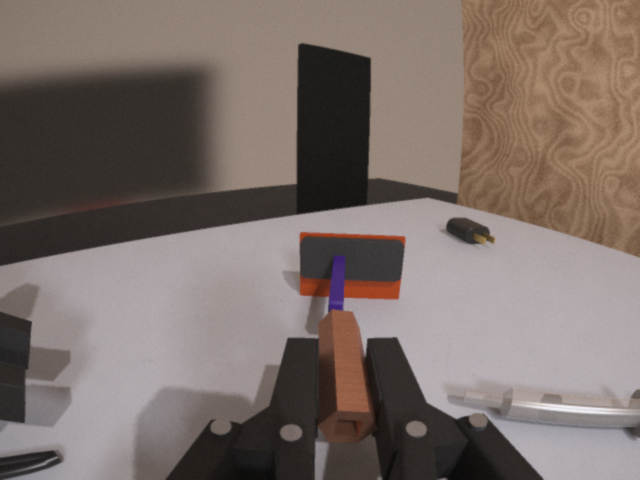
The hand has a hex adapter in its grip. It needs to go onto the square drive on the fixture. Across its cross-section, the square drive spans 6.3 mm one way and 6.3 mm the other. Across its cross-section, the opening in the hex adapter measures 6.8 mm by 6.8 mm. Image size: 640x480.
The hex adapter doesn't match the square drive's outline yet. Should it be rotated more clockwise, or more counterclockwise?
It should be rotated more counterclockwise.

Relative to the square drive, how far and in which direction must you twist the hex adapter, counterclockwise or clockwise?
Twist it 7° counterclockwise.

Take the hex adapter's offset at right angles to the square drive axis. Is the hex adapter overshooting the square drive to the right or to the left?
right

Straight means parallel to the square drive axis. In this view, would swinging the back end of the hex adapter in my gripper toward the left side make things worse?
No
